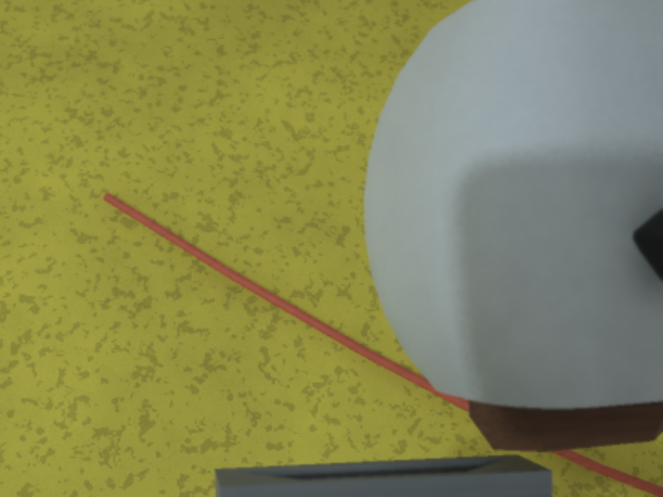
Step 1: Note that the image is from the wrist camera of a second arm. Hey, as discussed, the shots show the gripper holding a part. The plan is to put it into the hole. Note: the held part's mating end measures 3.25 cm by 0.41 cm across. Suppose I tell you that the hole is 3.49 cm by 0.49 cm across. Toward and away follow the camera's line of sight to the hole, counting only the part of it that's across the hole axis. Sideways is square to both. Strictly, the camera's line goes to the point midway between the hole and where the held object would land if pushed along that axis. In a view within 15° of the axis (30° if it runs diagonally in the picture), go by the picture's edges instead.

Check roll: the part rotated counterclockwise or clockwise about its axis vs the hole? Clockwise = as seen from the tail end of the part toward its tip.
counterclockwise
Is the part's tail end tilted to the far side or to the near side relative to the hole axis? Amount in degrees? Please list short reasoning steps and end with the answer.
If it were straight, the part would be seen about 78° from end-on
It's seen about 78° from end-on
Its tail end leans 78 - 78 = 0°
Final answer: 0°
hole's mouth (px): (376, 469)
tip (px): (589, 443)
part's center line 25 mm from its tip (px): (587, 252)
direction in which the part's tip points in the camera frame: [0.04, 1.00, 0.05]
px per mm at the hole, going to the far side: 2.1
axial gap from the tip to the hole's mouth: 2.6 mm
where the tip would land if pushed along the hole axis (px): (589, 463)
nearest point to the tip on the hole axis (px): (376, 450)
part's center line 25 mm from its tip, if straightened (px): (588, 252)
